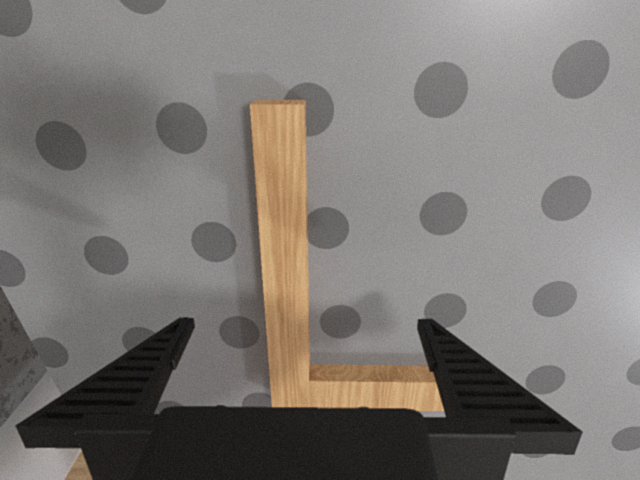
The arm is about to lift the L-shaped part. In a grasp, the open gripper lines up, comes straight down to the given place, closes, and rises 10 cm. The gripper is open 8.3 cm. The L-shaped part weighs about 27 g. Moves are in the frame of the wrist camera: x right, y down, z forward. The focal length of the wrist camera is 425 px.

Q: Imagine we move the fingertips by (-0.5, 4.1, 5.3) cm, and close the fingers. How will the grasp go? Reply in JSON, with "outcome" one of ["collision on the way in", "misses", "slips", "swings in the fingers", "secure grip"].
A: {"outcome": "collision on the way in"}

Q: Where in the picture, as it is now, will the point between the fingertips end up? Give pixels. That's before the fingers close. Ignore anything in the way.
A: (297, 385)

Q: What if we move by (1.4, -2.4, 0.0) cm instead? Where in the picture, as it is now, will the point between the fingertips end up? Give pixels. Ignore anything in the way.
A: (342, 259)

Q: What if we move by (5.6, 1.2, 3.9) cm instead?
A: (428, 332)
